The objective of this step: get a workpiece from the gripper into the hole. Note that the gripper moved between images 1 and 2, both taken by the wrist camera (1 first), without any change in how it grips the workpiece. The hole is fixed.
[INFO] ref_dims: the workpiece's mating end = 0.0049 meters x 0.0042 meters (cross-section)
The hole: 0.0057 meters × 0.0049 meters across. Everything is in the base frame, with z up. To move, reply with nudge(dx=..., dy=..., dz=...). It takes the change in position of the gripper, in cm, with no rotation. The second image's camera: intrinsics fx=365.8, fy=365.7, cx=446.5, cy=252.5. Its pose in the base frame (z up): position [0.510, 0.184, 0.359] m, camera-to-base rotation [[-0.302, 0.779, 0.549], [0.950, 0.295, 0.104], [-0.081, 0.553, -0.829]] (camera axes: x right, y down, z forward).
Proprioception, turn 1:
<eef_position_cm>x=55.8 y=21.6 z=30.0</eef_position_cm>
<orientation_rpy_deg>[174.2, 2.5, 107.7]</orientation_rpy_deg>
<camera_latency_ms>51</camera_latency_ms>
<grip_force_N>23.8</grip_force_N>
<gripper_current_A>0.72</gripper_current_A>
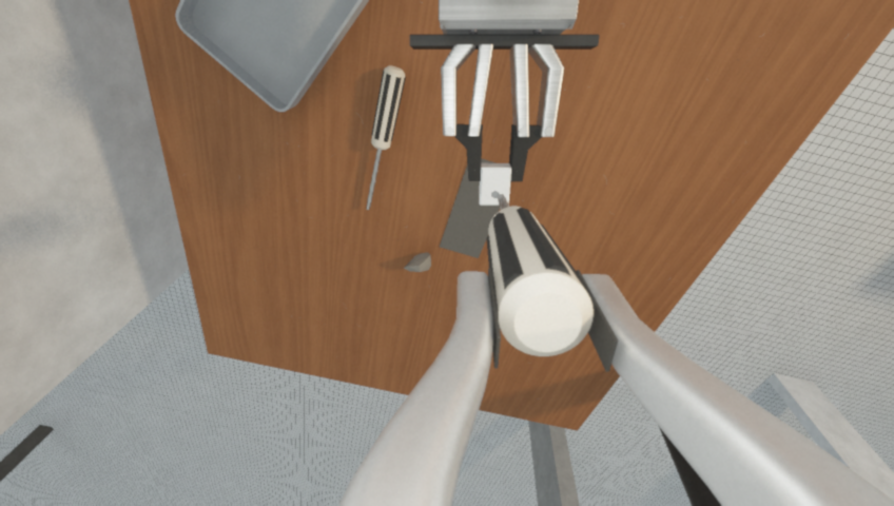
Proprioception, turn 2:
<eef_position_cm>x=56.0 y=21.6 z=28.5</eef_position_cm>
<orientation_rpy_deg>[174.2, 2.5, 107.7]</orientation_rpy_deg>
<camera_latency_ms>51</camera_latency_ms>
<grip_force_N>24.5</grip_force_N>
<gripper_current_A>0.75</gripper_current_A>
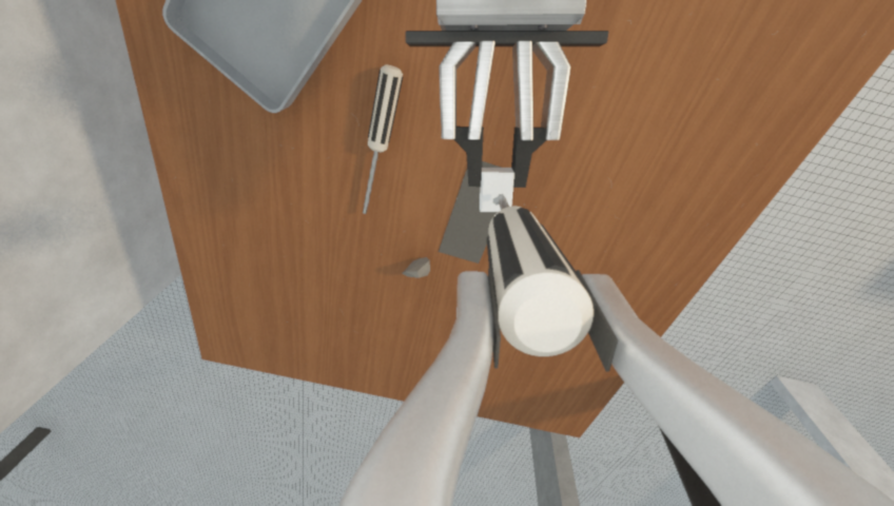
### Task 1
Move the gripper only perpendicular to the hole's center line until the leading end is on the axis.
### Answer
nudge(dx=0.4, dy=-0.1, dz=0.1)
